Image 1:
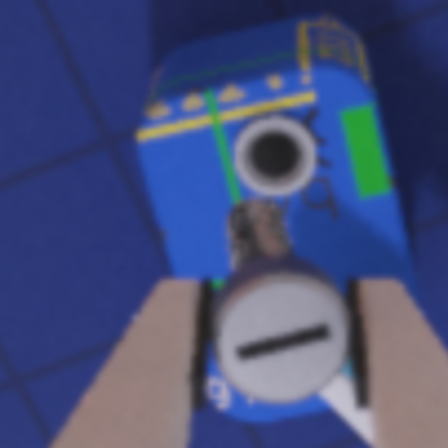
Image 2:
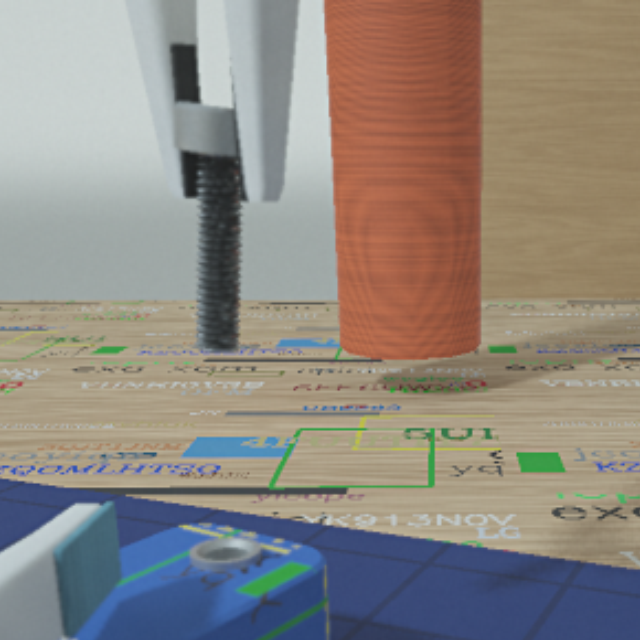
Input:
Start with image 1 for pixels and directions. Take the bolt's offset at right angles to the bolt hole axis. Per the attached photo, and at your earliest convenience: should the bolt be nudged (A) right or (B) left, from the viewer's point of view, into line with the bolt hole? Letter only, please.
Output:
A

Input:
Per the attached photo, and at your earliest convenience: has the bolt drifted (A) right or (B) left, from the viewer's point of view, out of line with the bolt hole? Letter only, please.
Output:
B

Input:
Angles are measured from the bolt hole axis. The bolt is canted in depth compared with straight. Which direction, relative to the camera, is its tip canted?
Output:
Away from the camera

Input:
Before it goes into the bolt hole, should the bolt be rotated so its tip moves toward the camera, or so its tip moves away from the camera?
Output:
It should be rotated so its tip moves toward the camera.

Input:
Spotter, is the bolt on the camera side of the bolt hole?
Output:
Yes

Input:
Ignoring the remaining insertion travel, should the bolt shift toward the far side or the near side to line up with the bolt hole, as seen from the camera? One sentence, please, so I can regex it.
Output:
It should shift toward the far side.

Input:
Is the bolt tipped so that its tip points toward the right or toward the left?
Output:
Its tip points toward the left.
